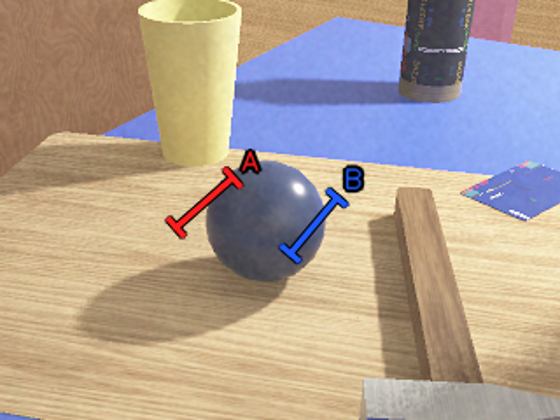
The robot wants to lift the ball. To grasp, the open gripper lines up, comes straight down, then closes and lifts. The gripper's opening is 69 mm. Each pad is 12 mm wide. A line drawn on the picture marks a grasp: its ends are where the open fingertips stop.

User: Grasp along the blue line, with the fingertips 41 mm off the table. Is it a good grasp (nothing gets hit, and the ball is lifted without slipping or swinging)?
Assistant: No
